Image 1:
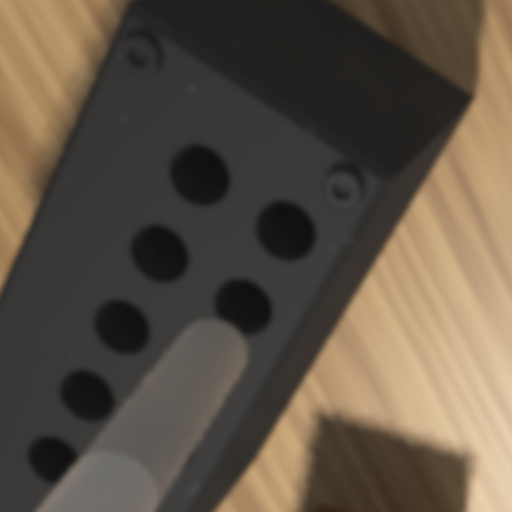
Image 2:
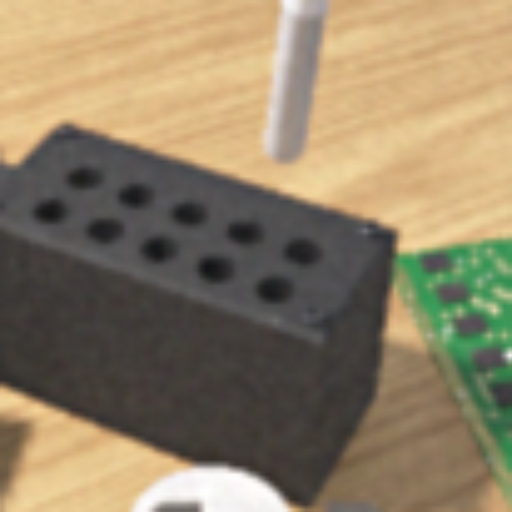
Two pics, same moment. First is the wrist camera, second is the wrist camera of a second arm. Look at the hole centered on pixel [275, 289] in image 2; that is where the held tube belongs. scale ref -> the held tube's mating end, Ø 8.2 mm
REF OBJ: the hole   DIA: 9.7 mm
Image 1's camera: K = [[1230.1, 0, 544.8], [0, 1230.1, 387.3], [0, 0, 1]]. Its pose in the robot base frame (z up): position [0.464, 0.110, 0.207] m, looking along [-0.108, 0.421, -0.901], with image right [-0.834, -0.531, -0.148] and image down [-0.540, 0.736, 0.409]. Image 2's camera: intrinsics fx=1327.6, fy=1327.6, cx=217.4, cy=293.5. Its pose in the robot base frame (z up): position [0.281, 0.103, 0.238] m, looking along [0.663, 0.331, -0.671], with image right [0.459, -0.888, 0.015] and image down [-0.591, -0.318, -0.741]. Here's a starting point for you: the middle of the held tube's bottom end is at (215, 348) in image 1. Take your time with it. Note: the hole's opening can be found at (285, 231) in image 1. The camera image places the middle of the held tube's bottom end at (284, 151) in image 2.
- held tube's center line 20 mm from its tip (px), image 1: (167, 415)
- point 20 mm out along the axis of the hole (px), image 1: (236, 274)
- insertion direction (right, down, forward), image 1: [0.15, -0.41, 0.90]
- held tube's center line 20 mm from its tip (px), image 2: (295, 76)
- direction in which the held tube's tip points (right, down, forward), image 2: [-0.07, 0.64, 0.77]
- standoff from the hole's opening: 43.9 mm
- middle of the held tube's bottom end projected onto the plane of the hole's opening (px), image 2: (275, 309)
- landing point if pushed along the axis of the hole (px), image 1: (327, 238)
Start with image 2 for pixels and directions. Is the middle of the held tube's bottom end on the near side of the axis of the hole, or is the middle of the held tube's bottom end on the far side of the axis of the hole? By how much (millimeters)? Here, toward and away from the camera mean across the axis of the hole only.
near side, 6.6 mm
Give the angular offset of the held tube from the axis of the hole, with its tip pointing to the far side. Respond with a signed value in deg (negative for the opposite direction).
8
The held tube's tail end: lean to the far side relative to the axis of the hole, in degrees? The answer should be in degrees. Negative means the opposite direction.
-8
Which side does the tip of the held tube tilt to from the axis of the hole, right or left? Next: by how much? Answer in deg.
left, 4 degrees
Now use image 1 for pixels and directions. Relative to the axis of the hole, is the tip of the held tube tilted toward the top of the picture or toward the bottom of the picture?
down
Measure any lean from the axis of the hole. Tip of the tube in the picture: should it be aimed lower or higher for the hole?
higher
